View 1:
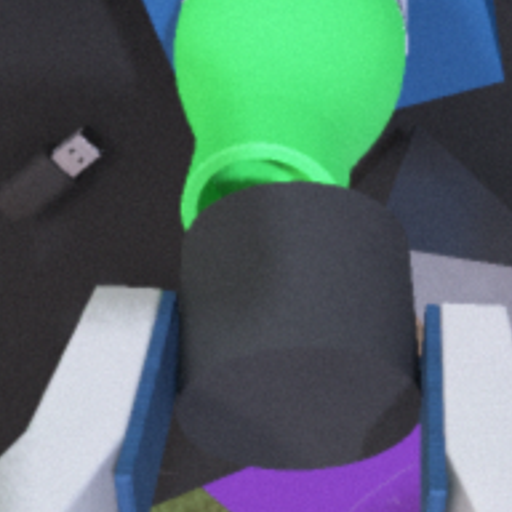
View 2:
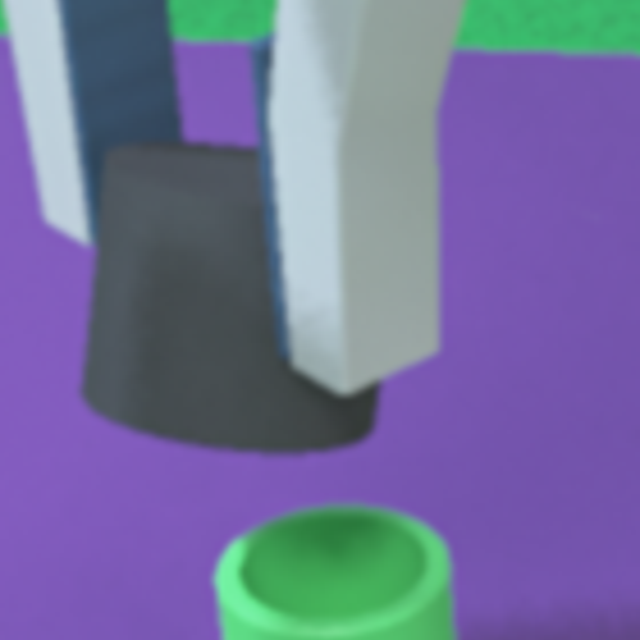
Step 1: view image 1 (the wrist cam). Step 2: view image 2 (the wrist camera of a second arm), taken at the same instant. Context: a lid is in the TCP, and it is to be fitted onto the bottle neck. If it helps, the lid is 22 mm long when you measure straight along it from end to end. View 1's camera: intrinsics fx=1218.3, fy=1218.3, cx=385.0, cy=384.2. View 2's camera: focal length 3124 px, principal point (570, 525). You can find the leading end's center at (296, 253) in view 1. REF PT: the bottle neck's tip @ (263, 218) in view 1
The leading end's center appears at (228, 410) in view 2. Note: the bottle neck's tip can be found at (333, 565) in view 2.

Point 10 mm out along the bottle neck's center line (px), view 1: (256, 259)
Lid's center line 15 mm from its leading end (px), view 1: (299, 359)
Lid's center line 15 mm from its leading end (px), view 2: (247, 252)
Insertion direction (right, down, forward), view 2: [0.03, 0.83, 0.55]
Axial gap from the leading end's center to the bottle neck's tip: 17.5 mm
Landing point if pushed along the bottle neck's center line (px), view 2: (245, 568)
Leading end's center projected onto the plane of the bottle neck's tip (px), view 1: (305, 179)
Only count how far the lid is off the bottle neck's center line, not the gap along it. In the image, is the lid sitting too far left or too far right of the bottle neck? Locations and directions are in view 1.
Right
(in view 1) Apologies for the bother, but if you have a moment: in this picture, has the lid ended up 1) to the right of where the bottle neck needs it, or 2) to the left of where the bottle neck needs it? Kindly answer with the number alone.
1
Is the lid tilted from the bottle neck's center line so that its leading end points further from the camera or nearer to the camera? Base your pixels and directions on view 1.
Nearer
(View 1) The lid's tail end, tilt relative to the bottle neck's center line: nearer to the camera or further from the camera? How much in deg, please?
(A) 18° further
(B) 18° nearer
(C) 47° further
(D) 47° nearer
A
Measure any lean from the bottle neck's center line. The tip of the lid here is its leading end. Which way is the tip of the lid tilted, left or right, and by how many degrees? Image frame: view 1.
Left, 8 degrees
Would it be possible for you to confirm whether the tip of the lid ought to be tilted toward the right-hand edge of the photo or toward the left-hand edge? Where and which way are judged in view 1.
It ought to be tilted toward the right-hand edge.
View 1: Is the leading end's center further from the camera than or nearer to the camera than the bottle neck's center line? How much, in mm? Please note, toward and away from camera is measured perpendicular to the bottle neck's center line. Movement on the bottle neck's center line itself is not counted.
6.9 mm nearer
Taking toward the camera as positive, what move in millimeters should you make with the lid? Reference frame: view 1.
-6.9 mm
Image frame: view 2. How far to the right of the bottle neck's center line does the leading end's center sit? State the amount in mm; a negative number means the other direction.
-8.3
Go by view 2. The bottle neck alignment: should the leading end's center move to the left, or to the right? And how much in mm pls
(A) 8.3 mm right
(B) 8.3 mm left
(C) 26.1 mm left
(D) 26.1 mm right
A
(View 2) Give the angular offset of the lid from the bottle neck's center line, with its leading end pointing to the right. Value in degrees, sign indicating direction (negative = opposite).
-12
